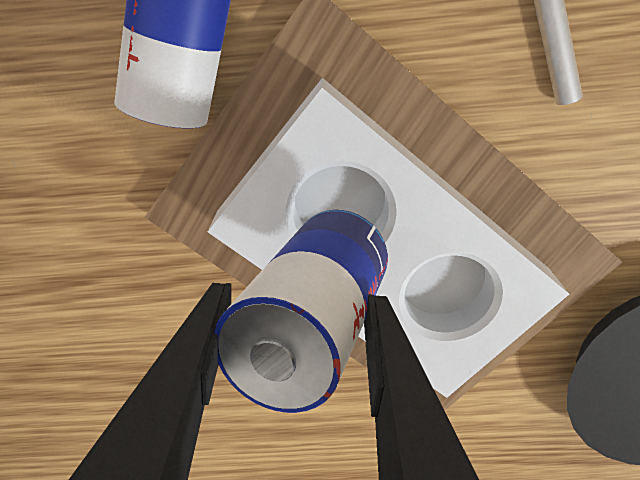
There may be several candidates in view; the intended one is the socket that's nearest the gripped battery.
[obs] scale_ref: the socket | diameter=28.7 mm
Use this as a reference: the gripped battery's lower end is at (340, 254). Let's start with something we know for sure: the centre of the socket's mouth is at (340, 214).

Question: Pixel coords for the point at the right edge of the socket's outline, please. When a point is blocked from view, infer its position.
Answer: (389, 211)

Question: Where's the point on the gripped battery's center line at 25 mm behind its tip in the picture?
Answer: (313, 297)

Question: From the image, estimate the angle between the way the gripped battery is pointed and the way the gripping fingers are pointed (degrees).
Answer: 18°

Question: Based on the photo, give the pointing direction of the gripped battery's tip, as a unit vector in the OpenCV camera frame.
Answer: [0.29, -0.37, 0.88]

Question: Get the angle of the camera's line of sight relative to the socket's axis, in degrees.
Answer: 23°

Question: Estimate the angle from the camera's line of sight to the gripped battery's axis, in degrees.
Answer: 28°

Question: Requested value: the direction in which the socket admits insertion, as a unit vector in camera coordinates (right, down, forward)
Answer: [0.01, -0.43, 0.90]

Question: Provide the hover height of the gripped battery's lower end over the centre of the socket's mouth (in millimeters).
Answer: 15.3 mm

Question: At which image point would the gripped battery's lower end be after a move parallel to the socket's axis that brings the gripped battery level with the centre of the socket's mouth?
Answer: (339, 230)

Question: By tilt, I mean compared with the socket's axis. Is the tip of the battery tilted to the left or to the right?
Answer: The tip is tilted to the right.

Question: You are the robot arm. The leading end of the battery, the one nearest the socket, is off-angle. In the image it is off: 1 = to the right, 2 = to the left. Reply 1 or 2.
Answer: 1

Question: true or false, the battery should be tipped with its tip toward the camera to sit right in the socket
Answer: true

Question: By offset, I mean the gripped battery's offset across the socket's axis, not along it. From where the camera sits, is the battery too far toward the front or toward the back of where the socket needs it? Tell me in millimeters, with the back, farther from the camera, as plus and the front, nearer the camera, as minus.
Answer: +5.2 mm

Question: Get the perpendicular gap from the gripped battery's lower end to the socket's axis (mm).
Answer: 5.2 mm
